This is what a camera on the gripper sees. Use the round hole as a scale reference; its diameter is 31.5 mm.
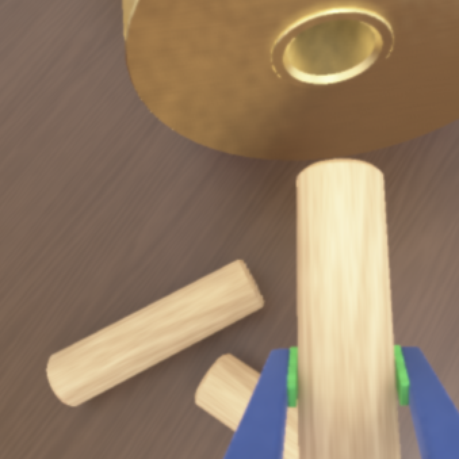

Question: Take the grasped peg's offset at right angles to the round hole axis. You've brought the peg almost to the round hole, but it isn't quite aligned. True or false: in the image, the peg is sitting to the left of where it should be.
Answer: True
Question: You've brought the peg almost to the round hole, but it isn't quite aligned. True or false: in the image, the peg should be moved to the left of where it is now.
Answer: False
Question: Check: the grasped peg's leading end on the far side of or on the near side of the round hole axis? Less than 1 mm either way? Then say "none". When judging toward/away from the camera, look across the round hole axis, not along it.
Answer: Far side
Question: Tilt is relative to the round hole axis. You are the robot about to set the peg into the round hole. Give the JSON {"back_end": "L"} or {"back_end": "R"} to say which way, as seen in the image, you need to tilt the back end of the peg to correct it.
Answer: {"back_end": "R"}
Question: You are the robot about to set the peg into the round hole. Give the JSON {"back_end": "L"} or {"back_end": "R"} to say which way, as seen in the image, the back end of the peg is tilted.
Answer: {"back_end": "L"}
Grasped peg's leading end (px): x=339, y=173
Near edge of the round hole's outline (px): x=327, y=25
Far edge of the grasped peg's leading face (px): x=342, y=186
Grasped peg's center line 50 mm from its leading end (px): x=344, y=326
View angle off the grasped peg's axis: 68°
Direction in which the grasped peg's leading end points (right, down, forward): [-0.02, -0.95, 0.31]
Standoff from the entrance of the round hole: 43.4 mm
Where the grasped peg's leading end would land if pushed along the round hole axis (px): x=318, y=65
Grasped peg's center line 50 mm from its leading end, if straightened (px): x=369, y=323
